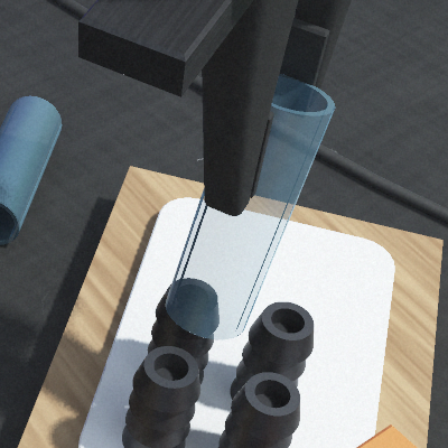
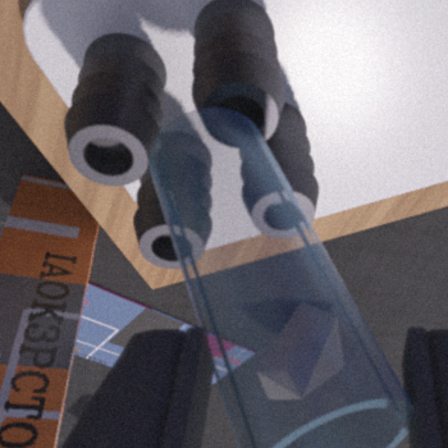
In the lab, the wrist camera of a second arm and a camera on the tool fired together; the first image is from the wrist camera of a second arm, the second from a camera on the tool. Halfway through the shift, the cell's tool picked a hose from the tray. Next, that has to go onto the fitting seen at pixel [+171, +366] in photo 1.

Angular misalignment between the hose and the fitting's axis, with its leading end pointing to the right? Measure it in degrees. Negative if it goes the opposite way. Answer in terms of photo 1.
-5
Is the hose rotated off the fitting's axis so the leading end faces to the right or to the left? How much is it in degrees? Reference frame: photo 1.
5° left
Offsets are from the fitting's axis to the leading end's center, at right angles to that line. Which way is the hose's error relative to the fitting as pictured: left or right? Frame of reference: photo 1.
Right
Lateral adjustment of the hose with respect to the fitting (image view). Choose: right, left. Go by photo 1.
Left
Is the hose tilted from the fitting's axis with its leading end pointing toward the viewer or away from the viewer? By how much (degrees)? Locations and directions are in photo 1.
14° toward
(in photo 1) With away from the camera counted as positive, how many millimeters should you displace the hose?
-15.4 mm
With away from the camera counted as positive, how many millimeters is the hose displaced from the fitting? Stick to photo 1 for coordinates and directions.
15.4 mm
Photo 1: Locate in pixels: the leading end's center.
[205, 314]
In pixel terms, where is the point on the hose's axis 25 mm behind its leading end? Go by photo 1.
[240, 219]
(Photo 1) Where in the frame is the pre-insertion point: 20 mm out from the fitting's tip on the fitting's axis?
[186, 304]
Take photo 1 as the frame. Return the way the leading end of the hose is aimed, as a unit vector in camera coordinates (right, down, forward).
[-0.19, 0.74, 0.64]
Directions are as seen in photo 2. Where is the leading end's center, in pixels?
[208, 158]
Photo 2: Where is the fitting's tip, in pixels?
[108, 157]
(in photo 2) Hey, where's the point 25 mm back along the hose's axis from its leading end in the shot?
[255, 265]
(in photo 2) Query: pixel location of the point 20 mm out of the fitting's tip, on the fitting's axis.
[91, 244]
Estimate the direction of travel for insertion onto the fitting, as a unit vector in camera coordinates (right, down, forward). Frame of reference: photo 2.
[-0.15, -0.74, 0.66]
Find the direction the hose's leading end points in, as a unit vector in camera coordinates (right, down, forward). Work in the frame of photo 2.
[-0.39, -0.70, 0.60]
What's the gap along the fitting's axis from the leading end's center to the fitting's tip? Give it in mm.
2.4 mm
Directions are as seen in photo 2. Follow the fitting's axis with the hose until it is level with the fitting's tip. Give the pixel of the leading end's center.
[208, 149]
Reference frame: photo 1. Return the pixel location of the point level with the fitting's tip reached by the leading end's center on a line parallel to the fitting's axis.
[203, 322]
